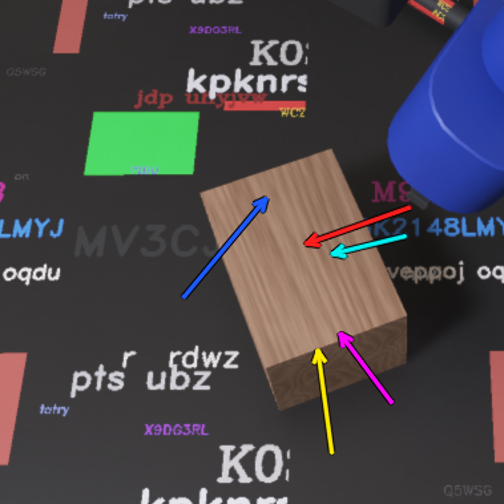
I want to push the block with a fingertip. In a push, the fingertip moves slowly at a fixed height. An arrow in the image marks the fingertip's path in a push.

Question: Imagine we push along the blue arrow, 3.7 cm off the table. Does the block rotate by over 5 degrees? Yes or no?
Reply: Yes
